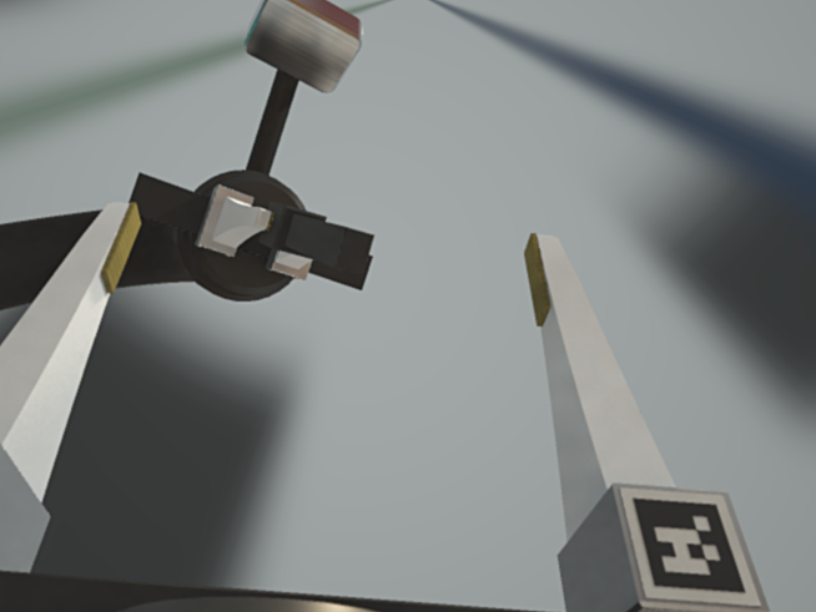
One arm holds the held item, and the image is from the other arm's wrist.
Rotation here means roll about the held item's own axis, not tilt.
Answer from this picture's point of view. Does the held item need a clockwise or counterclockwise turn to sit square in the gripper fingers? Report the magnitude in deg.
3.9° clockwise
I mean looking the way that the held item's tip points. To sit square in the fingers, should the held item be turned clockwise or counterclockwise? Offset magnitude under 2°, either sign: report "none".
Counterclockwise
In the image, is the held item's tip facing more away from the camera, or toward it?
Toward
